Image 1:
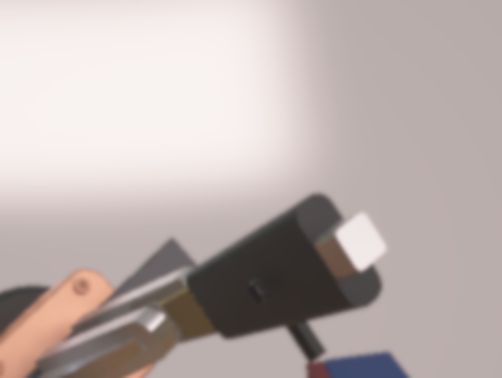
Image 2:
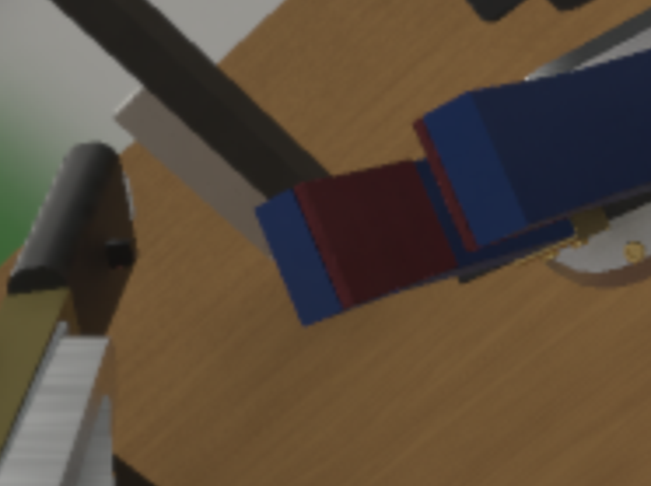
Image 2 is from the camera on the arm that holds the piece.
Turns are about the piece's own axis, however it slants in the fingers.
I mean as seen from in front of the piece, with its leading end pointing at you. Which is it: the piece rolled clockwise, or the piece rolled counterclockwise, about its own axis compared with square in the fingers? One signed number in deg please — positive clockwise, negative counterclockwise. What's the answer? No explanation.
+8
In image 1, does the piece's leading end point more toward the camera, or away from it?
toward
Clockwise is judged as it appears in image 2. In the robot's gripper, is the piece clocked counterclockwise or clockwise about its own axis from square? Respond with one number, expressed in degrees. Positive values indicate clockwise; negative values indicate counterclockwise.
-8
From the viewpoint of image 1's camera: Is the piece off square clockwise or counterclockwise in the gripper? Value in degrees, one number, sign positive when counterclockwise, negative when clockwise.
-8
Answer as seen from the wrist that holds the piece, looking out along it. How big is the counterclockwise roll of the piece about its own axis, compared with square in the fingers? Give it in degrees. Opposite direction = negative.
+8
